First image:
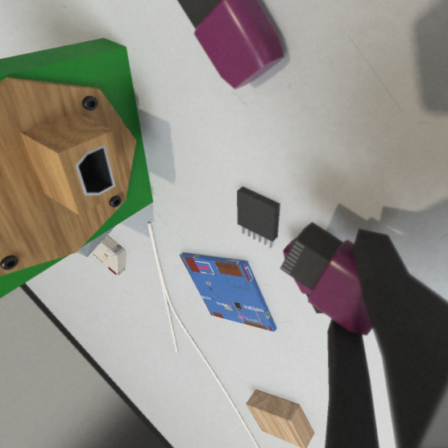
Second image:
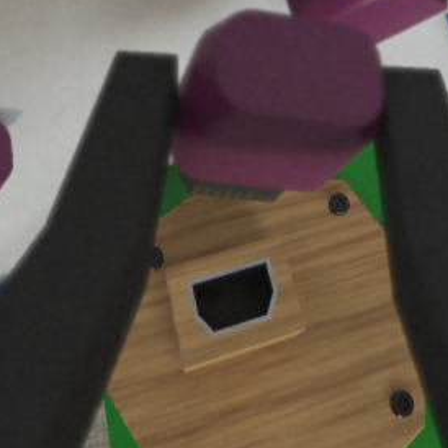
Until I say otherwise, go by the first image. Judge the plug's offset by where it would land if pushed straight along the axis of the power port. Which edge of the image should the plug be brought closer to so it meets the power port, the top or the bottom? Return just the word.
bottom
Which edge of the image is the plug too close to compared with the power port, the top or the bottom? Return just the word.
top
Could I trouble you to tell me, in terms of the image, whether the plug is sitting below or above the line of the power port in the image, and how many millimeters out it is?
Above, 10.9 mm
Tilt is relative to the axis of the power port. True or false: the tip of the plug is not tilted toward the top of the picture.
False
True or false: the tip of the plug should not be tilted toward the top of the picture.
True
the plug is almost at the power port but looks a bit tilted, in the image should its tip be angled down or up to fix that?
its tip should be angled down.
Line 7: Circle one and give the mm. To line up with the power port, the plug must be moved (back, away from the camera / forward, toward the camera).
Forward, toward the camera, 2.8 mm
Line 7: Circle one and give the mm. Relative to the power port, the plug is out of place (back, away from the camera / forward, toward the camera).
Back, away from the camera, 2.8 mm
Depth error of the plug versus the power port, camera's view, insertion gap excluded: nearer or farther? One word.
farther
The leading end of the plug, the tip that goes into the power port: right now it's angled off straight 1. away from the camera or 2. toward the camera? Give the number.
2
